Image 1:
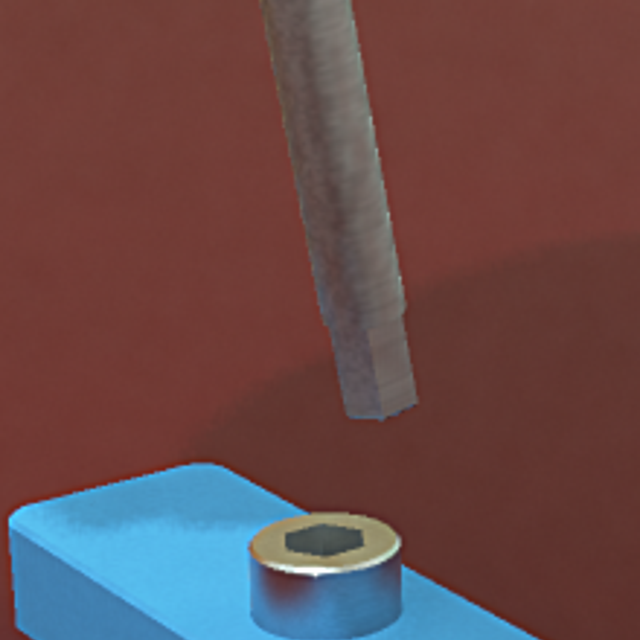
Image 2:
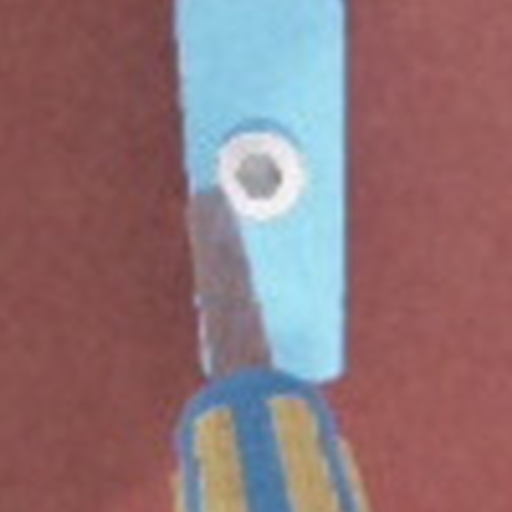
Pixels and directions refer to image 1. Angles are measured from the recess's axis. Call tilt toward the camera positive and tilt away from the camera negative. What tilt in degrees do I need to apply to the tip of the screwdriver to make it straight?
+5°
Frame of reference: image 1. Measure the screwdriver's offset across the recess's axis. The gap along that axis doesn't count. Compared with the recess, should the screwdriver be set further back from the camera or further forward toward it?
Further forward
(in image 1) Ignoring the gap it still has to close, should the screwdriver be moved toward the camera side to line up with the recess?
Yes
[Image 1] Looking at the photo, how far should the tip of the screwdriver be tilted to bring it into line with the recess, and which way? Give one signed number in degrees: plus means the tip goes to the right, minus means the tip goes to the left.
-8°
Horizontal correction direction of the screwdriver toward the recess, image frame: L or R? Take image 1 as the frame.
L
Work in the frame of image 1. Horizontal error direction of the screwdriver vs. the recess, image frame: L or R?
R
